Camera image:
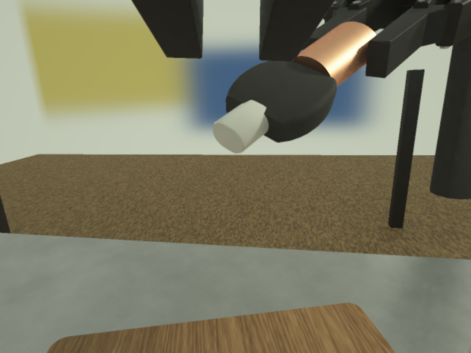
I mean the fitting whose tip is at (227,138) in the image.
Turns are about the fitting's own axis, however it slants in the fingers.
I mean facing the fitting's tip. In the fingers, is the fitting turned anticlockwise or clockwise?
clockwise
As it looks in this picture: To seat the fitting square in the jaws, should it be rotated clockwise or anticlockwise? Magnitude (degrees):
15° anticlockwise
